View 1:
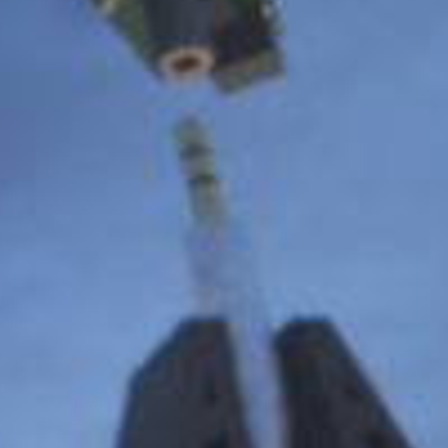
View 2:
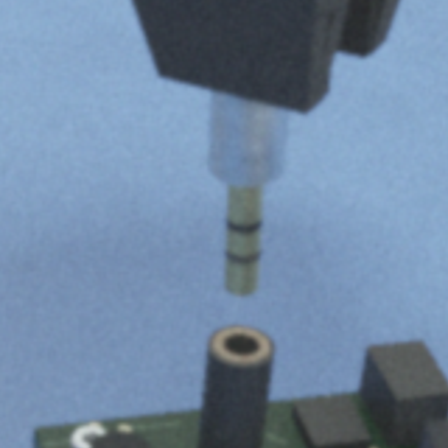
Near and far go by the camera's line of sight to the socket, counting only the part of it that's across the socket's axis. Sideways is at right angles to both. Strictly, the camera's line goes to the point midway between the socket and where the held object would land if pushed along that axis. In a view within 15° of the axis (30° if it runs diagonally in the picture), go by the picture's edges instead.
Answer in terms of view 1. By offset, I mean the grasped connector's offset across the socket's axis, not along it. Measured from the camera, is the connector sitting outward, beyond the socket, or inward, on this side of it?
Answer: Inward

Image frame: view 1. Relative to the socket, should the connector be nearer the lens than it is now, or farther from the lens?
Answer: Farther

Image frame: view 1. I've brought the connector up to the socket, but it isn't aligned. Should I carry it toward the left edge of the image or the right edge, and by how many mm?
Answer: The right edge, 1.3 mm

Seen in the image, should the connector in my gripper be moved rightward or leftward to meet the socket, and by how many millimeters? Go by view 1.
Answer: Rightward, 1.3 mm

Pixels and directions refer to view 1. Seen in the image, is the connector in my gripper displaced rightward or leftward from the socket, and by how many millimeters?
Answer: Leftward, 1.3 mm

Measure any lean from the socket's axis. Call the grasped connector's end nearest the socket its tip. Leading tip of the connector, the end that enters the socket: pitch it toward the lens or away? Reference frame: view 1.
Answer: Toward the lens

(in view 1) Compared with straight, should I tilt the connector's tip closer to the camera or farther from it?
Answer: Closer to the camera.
